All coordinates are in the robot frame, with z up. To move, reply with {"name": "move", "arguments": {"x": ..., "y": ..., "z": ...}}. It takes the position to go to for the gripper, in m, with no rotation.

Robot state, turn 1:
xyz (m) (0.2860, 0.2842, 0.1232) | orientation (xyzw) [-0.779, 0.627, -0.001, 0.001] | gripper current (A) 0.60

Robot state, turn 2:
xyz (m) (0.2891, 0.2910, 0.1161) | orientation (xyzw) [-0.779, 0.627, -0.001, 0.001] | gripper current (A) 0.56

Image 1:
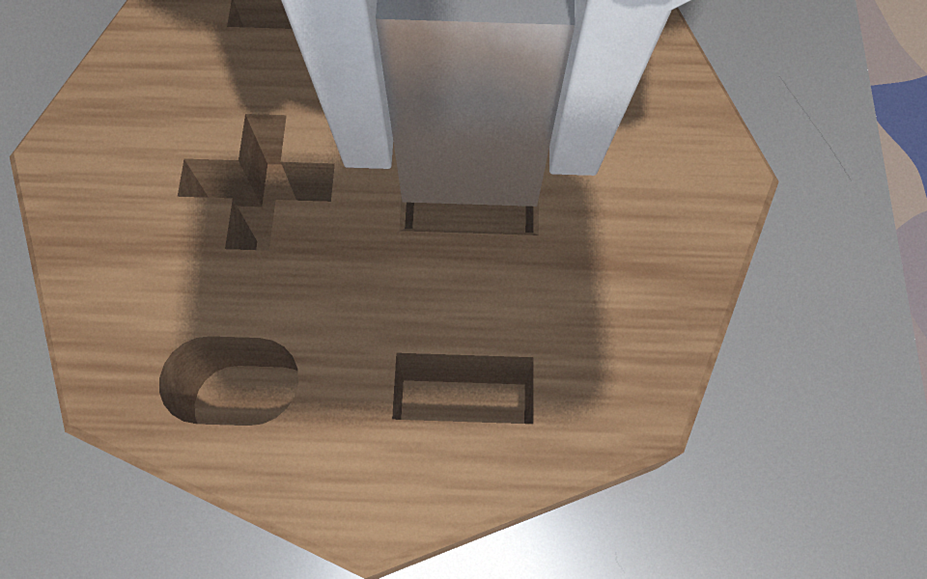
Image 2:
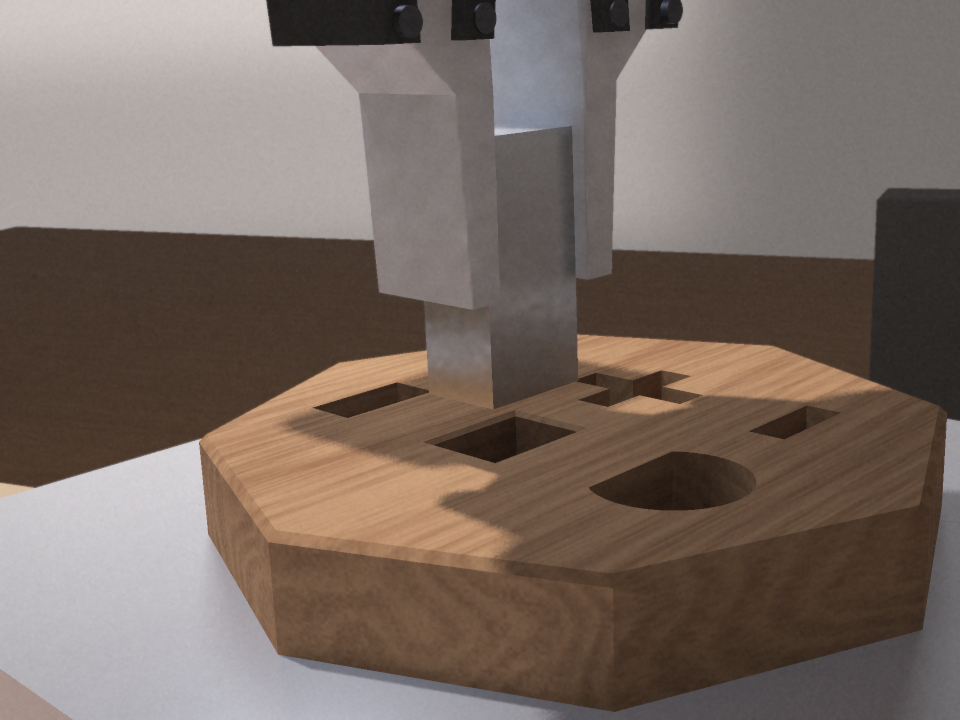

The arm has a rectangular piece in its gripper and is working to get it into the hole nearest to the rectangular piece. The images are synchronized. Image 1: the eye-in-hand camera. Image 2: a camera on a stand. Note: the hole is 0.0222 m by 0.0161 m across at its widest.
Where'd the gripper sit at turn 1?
(0.2860, 0.2842, 0.1232)
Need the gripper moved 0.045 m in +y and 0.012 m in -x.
{"name": "move", "arguments": {"x": 0.2771, "y": 0.3360, "z": 0.1161}}
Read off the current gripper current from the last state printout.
0.56 A
